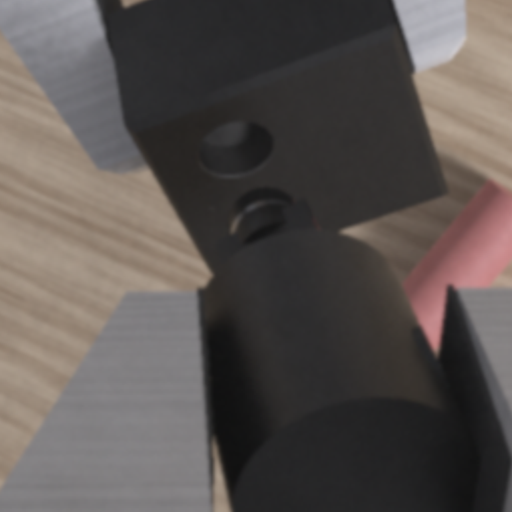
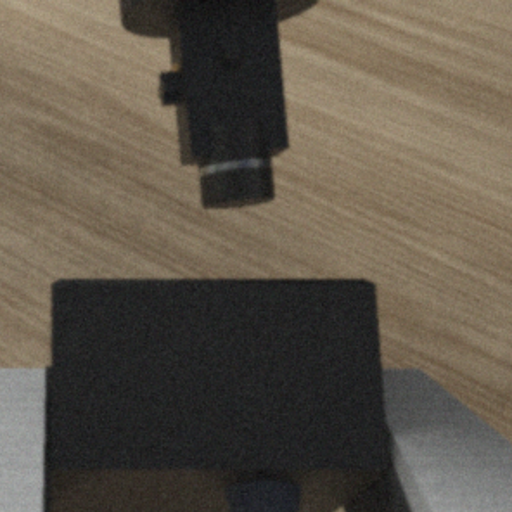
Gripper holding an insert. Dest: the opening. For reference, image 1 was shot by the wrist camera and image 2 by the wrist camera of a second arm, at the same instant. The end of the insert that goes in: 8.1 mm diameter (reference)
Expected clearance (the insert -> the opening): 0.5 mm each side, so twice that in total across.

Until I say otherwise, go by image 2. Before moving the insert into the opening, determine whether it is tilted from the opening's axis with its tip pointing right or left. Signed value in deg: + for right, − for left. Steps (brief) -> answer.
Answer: Tip at (238, 204)
20 mm back along its center line: (221, 18)
If it were straight, that would be at (231, 41)
The difference has a component of 9.1 px left
At about 9.15 px/mm, that's 9.1 / 9.15 = 1.0 mm
Its rear end leans asin(1.0 / 20) = 3° that way, so its tip points right
Answer: 3
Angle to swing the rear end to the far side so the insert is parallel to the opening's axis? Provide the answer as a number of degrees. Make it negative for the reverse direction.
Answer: 18
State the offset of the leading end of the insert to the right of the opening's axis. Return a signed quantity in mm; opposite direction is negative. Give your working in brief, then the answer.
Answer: Tip at (238, 204), opening at (254, 306)
Gap along the axis ≈ 11.6 mm
Pushed straight in, it lands at (242, 304)
Its miss has a component of 11.6 px left
Scale that way ≈ 9.48 px/mm
Offset = 11.6 / 9.48 = 1.2 mm
Answer: -1.2
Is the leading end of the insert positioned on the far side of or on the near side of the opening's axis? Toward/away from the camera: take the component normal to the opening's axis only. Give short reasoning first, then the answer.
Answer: Image 2: tip at (238, 204), opening at (254, 306)
Image 1: tip at (262, 217), opening at (236, 150)
Let g be the gap along the axis, d the offset away from image 2's camera, and s the offset to the right in image 2
s ≈ -1.2 mm
In image 2 it looks 11.3 mm out along the axis: 0.94 g - 0.34 d = 11.3
In image 1 it looks 7.9 mm out along the axis: 0.74 g + 0.68 d = 7.9
Solving: g = 11.6 mm, d = -1.1 mm
Answer: near side
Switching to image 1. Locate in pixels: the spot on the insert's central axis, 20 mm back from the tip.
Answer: (296, 317)
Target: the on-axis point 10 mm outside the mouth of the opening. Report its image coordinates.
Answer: (250, 214)
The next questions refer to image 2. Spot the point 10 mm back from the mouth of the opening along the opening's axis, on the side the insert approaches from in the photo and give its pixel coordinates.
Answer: (250, 220)
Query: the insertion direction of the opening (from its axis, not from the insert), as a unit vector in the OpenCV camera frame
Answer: [0.00, 0.97, -0.26]
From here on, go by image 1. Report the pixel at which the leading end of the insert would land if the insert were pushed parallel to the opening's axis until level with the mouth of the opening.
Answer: (245, 142)
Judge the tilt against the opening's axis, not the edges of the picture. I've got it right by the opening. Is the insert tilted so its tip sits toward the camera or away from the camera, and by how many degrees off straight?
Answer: Tip away from the camera, 18°
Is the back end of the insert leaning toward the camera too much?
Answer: Yes
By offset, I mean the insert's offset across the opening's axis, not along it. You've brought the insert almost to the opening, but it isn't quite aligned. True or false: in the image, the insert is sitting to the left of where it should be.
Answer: False
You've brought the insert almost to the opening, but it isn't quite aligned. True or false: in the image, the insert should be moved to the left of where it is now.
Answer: True
